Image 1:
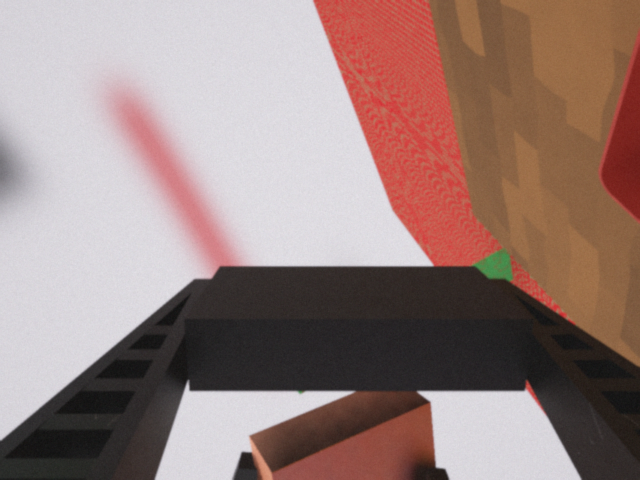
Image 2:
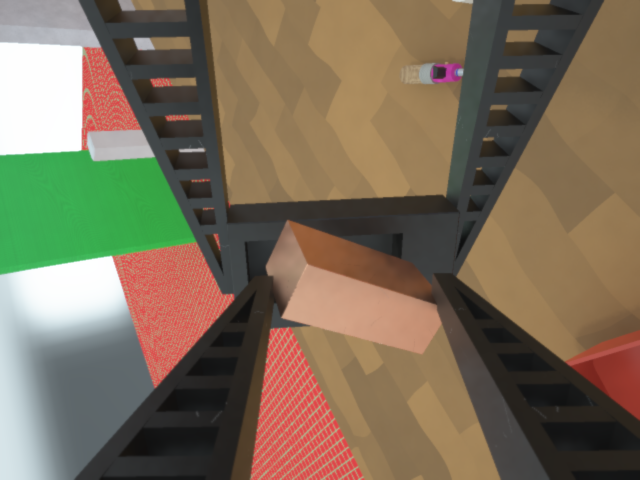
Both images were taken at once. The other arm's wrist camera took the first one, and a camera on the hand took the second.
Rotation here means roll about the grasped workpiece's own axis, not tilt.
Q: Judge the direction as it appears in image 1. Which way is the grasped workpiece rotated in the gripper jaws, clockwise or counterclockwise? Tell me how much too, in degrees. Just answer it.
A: counterclockwise, 27 degrees

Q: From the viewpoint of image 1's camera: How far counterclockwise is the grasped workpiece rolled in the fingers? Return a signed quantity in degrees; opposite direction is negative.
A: 27

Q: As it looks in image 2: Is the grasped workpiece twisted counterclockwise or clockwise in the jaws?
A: clockwise

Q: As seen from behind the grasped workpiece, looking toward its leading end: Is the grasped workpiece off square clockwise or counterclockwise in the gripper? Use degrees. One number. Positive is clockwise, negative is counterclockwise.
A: 27
